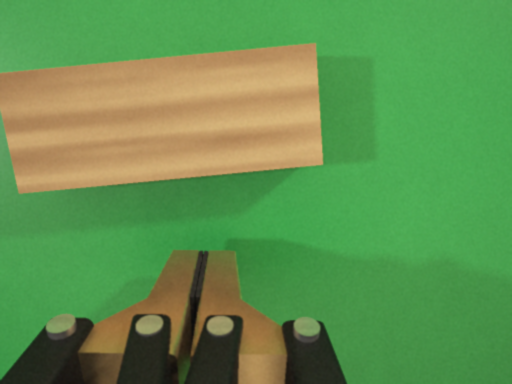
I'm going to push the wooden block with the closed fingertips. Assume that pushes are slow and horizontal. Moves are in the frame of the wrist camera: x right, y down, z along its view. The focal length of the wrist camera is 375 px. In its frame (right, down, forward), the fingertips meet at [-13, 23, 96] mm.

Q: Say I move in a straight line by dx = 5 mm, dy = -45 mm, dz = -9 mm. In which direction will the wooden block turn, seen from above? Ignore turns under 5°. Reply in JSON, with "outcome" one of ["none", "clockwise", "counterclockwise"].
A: {"outcome": "counterclockwise"}

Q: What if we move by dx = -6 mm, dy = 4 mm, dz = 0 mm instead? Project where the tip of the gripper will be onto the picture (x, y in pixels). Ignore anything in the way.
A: [181, 299]
